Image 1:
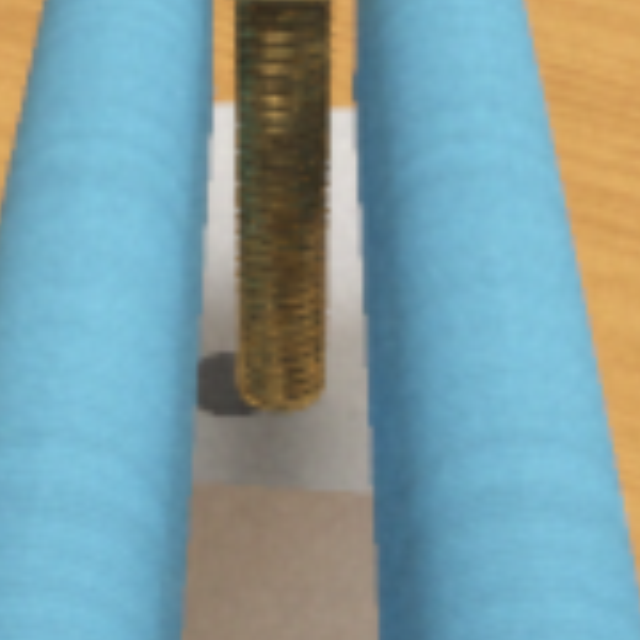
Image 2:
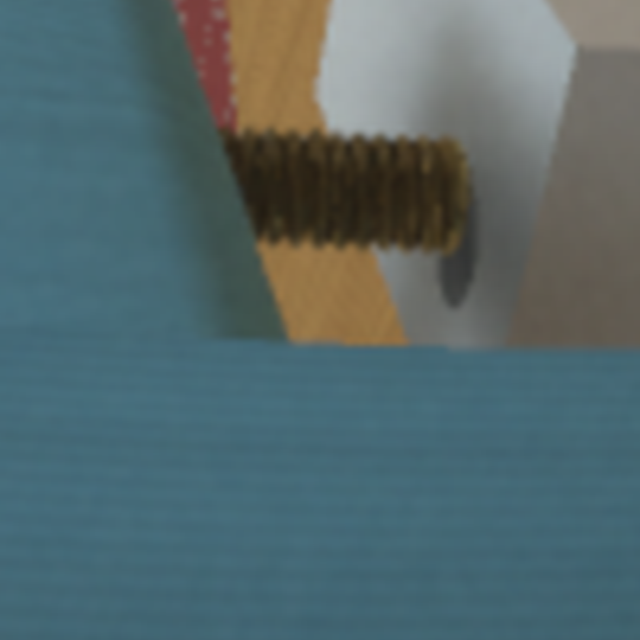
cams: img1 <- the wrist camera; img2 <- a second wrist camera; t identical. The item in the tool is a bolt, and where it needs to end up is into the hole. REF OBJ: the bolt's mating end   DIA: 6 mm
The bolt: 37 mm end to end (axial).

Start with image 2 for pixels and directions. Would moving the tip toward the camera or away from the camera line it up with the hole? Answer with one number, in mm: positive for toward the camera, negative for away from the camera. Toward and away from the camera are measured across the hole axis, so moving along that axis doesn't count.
-2.8
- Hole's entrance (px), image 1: (233, 383)
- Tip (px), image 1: (281, 386)
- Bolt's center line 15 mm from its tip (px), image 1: (282, 206)
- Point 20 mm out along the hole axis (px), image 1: (230, 141)
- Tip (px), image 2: (453, 196)
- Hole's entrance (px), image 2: (457, 242)
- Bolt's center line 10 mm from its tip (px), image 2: (253, 186)
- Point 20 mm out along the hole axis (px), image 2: (61, 220)
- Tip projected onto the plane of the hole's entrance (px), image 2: (476, 197)
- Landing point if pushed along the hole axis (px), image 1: (281, 399)
